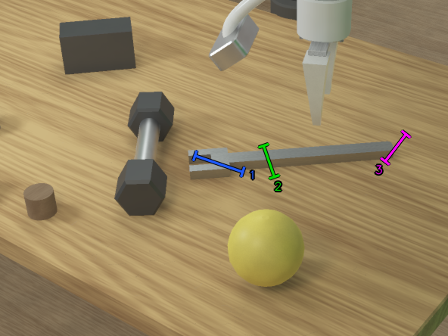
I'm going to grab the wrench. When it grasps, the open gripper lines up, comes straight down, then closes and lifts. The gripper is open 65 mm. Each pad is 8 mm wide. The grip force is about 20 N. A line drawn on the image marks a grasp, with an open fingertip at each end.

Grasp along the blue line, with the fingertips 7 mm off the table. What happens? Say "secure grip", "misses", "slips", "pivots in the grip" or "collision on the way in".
collision on the way in
